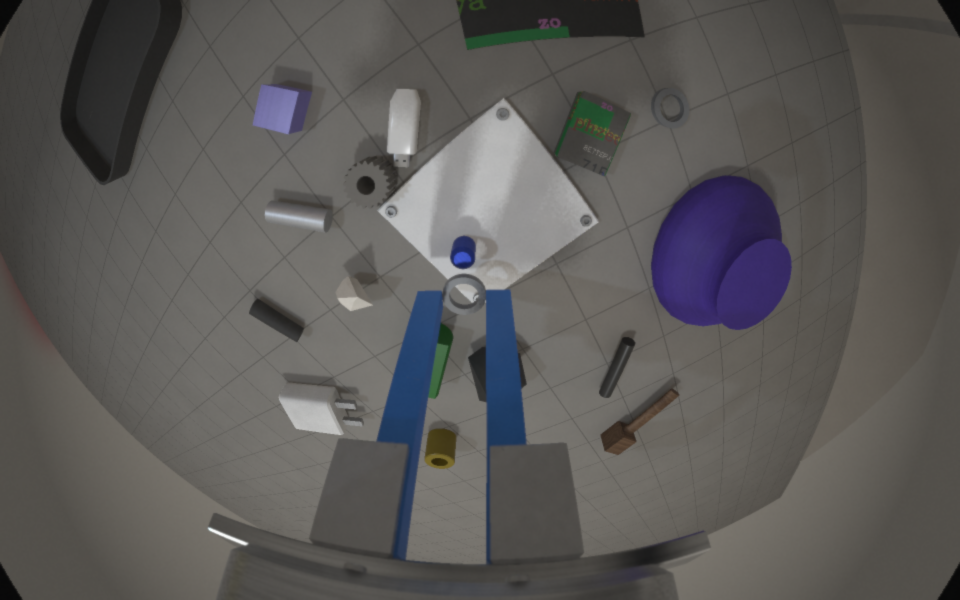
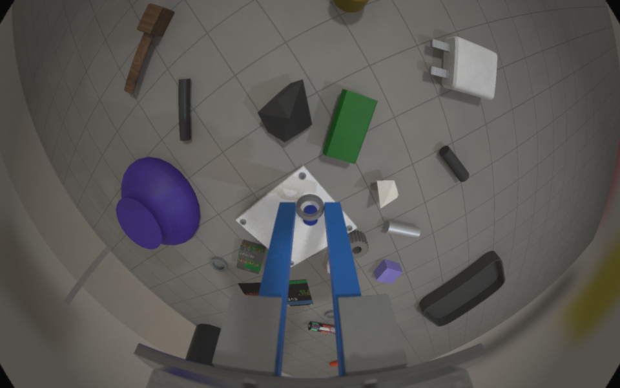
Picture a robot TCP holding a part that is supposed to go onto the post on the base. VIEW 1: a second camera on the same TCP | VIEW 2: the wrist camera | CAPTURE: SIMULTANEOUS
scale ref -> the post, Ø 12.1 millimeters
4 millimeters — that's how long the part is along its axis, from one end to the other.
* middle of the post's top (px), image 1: (462, 259)
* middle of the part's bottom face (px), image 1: (464, 292)
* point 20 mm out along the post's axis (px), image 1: (459, 280)
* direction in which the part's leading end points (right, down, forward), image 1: [0.01, -0.54, 0.84]
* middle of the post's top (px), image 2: (310, 221)
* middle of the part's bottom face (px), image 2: (310, 206)
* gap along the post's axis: 3.1 mm
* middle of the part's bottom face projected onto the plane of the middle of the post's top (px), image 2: (310, 204)
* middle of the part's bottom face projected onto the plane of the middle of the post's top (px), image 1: (464, 289)
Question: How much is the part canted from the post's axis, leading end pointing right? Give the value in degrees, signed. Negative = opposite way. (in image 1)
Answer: 0
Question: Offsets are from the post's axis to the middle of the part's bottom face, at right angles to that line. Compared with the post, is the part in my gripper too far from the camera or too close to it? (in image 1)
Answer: It's too far from the camera.
